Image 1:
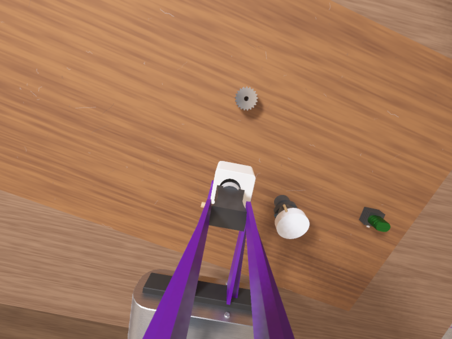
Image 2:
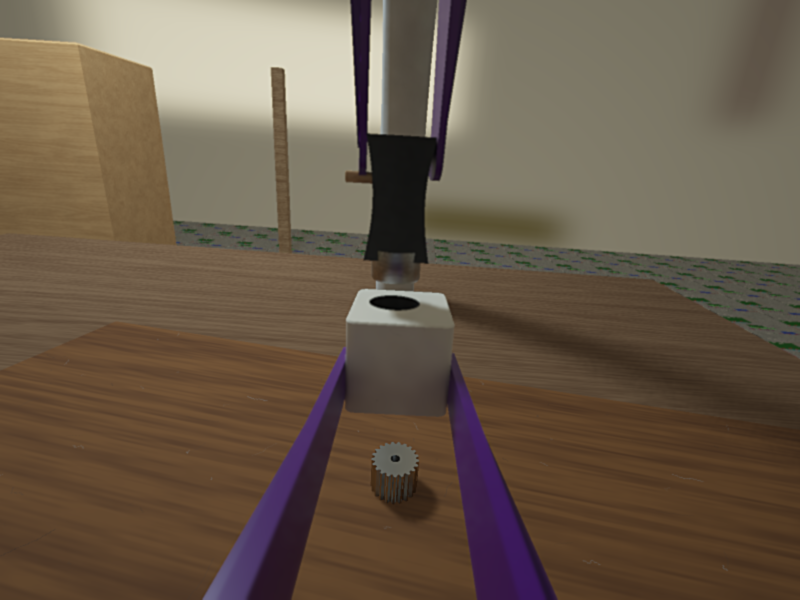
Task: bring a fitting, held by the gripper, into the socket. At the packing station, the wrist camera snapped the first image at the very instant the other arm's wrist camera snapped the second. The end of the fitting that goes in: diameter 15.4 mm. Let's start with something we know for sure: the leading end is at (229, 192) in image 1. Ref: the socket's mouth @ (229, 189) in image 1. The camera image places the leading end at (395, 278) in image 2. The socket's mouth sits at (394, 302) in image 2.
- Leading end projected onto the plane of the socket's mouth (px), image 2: (394, 301)
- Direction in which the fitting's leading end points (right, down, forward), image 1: [0.01, -0.21, 0.98]
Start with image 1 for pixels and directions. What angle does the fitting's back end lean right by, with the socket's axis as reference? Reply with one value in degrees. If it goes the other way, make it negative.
0
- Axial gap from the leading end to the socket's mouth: 7.8 mm
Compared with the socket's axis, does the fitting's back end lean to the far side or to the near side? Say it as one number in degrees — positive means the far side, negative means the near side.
0
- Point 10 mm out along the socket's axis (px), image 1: (229, 193)
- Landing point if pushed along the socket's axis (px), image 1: (229, 188)
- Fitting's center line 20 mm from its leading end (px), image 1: (228, 202)
